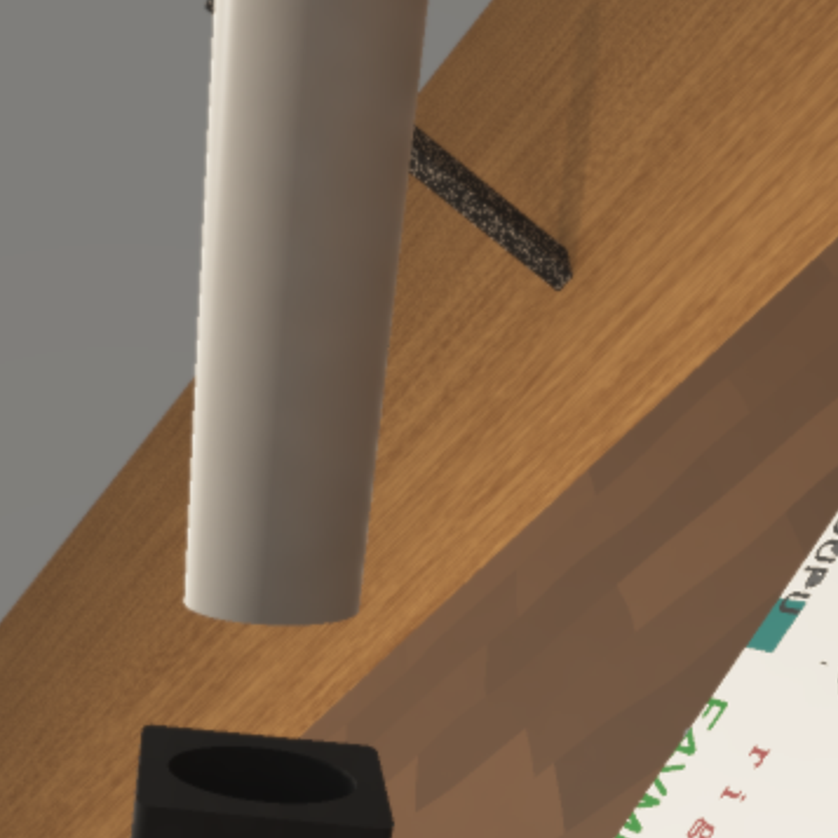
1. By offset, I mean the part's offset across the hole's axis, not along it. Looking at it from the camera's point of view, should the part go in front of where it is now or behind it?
front
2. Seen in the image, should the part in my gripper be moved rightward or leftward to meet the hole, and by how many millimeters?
Rightward, 1.4 mm
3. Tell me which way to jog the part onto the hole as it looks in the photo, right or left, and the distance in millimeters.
Right, 1.4 millimeters
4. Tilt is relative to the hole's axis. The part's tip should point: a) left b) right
a
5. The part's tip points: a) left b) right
b
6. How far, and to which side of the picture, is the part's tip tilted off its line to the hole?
3° to the right
